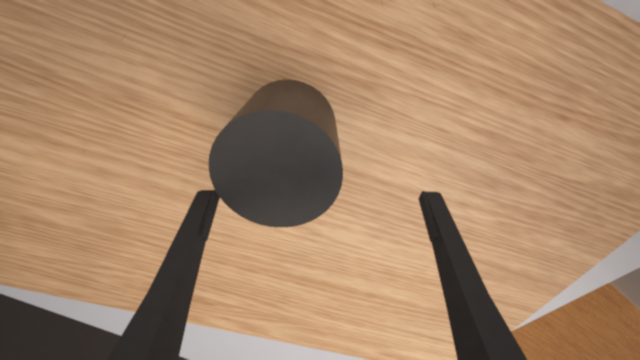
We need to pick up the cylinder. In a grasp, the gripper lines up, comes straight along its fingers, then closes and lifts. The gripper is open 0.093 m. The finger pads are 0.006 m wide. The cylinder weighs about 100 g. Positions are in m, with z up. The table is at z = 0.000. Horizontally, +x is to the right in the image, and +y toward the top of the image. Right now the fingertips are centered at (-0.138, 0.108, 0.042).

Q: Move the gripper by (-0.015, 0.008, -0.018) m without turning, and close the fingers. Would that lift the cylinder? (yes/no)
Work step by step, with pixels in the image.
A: Open fingertips: (197, 159) and (381, 160)
Their height above the table: 0.023 m
Way in: clear.
The fingers overlap it by 0.035 m from their tips.
Width at the pads: 0.049 m
Once gripped, the pads press on it about 15° from head-on.
Weight: about 100 g
Center of mass: (284, 147)
The pads can hold that.
Answer: yes
